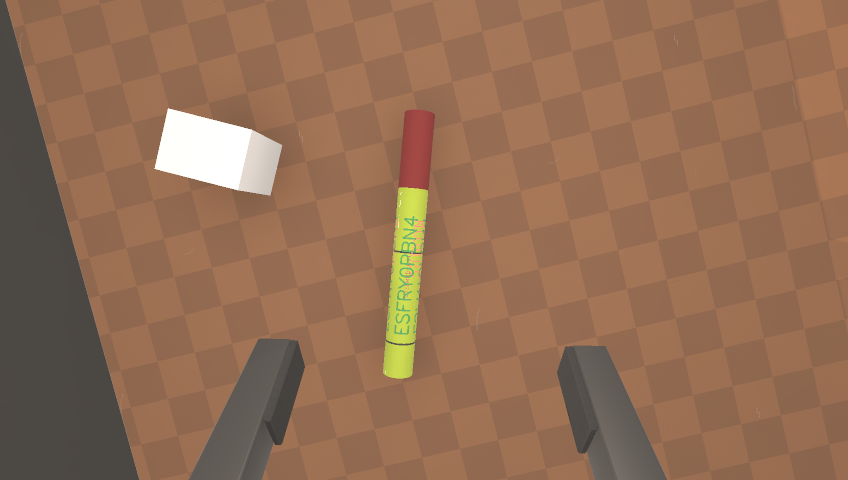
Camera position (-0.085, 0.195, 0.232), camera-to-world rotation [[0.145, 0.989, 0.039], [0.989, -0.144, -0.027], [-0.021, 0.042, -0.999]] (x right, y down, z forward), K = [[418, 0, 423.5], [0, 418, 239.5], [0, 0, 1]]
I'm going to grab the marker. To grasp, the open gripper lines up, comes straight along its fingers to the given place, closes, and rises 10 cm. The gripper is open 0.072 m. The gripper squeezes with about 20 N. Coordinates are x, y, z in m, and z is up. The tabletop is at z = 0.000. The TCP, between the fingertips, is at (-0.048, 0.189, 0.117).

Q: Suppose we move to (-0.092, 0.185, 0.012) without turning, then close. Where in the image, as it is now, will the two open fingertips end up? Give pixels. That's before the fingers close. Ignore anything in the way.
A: (345, 210) and (482, 212)

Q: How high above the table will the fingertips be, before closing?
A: 0.012 m

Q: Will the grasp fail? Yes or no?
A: No
